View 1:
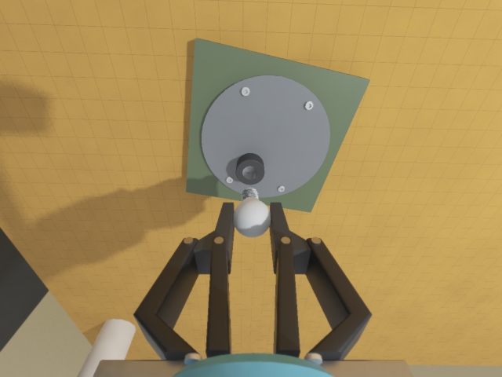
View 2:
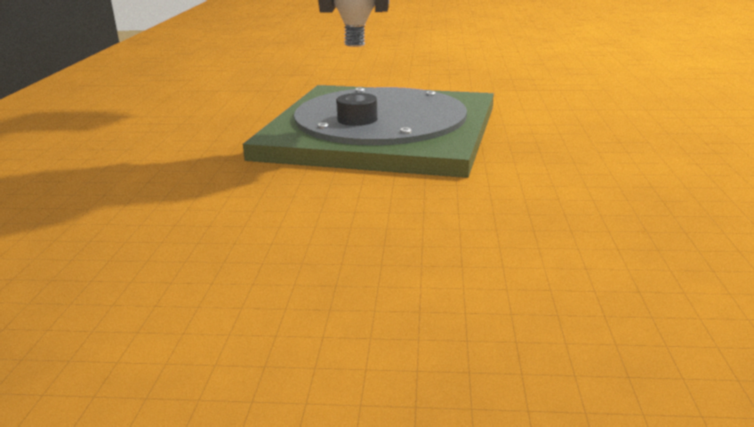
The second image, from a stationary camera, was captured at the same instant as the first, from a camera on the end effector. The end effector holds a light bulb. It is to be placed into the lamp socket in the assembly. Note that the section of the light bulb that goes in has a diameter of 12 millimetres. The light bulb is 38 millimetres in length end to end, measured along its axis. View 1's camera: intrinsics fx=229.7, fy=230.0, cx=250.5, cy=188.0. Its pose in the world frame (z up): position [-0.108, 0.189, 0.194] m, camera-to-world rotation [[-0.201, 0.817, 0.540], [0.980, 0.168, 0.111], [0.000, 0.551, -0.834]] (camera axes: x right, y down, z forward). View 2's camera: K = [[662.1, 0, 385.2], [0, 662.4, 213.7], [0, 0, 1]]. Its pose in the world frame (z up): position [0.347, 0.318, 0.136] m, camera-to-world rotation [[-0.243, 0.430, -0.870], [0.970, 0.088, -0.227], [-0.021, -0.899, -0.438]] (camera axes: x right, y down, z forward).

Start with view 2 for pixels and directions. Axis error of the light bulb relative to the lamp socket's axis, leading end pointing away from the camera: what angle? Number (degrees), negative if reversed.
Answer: 0
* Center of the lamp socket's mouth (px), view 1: [250, 172]
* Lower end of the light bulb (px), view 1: [250, 194]
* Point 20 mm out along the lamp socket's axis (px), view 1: [250, 185]
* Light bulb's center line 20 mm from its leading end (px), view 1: [251, 211]
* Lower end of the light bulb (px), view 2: [354, 44]
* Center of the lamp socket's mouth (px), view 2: [356, 98]
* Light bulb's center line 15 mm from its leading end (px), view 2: [354, 17]
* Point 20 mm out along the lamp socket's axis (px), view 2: [355, 64]
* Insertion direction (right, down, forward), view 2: [0.02, 0.90, 0.44]
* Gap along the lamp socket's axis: 31 mm
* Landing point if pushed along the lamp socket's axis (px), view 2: [356, 98]
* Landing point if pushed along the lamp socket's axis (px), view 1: [250, 172]
